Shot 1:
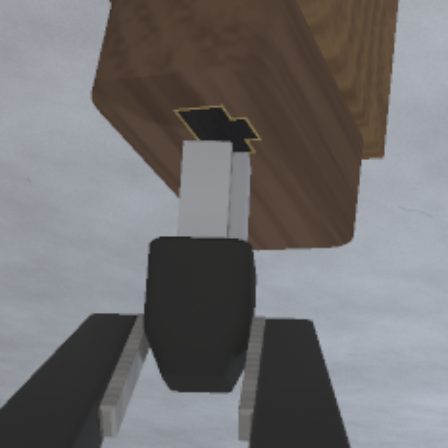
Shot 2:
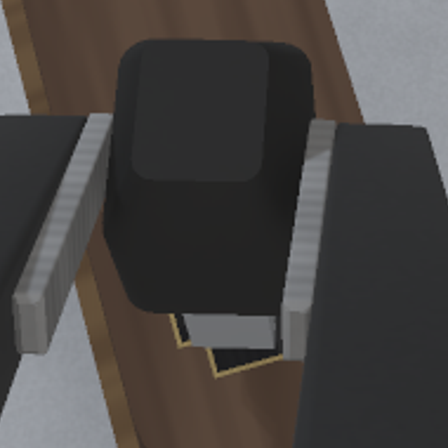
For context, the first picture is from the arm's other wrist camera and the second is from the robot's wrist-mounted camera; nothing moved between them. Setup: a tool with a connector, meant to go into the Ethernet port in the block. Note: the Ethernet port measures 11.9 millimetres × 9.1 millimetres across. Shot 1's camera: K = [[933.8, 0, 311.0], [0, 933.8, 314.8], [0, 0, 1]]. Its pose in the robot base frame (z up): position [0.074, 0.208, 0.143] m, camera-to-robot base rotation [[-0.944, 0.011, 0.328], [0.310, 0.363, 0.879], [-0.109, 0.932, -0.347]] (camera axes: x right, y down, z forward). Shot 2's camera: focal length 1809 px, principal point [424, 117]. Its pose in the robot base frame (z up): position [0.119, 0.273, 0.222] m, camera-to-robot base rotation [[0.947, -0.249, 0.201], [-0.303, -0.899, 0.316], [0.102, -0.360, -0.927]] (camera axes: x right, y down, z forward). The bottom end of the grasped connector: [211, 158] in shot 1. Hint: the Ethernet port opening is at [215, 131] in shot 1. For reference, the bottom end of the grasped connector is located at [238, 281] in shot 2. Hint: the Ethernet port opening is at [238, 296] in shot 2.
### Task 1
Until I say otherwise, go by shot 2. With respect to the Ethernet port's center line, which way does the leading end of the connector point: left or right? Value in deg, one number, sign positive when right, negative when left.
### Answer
+5

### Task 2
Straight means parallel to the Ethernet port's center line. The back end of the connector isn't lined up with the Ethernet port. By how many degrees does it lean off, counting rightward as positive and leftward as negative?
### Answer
-5°

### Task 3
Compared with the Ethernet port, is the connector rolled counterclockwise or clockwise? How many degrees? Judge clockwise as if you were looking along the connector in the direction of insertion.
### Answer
Clockwise, 19°

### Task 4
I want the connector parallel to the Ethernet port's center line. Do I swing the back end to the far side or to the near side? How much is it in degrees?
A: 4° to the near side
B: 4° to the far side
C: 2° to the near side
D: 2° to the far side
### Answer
A

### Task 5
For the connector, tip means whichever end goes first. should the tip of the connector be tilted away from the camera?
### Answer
yes

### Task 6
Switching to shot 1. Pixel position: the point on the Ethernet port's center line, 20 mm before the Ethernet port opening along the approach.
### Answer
[194, 257]

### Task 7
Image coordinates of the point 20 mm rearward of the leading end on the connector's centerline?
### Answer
[203, 291]

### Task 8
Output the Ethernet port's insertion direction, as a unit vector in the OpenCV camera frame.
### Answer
[0.11, -0.93, 0.35]

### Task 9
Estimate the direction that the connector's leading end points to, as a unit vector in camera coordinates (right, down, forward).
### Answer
[0.02, -0.96, 0.28]

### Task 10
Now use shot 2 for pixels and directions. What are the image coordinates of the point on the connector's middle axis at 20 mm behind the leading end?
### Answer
[217, 186]

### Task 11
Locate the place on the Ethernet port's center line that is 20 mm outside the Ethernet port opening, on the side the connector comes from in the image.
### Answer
[239, 224]

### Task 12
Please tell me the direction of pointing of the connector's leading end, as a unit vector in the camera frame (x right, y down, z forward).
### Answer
[-0.02, 0.43, 0.90]

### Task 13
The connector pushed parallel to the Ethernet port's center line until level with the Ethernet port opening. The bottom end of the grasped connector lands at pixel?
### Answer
[238, 296]

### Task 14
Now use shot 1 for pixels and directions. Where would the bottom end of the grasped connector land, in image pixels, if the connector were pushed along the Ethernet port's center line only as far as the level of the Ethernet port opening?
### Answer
[215, 131]
